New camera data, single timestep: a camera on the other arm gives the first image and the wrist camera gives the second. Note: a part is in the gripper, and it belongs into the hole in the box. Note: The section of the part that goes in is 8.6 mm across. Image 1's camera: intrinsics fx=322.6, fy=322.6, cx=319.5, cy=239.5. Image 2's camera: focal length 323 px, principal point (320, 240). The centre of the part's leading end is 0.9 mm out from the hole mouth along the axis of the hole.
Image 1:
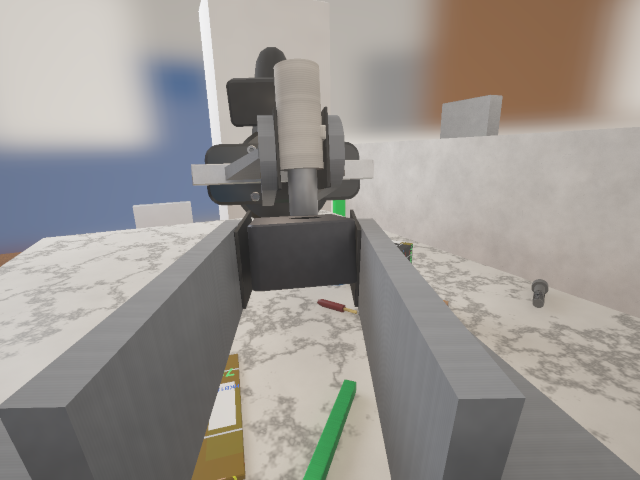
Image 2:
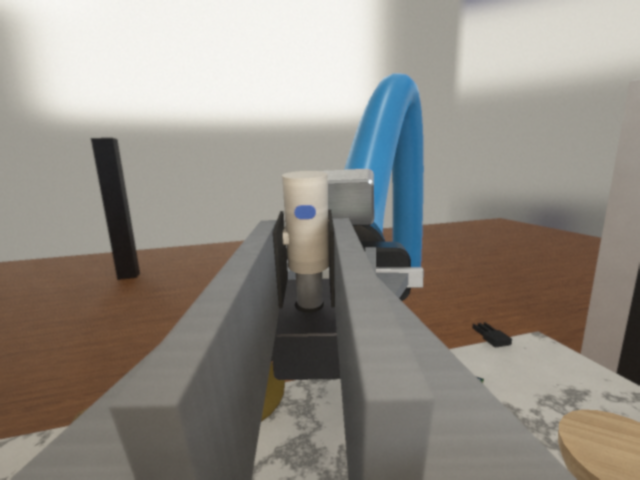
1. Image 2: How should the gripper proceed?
It's lined up and straight, so push it straight in.
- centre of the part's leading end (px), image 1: (304, 215)
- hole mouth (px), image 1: (305, 217)
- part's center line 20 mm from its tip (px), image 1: (300, 147)
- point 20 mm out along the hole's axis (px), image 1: (301, 150)
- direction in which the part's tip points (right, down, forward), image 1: [0.05, 0.99, 0.14]
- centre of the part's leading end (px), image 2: (310, 301)
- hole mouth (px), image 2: (309, 304)
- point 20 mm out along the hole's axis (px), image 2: (306, 248)
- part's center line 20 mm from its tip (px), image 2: (307, 246)
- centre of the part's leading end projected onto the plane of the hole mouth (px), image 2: (310, 304)
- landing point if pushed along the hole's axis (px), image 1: (304, 218)
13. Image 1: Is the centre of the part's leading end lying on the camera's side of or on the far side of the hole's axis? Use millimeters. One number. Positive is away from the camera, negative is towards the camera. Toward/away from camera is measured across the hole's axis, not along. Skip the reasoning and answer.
0
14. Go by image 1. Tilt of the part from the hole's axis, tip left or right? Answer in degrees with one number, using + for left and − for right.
0.0
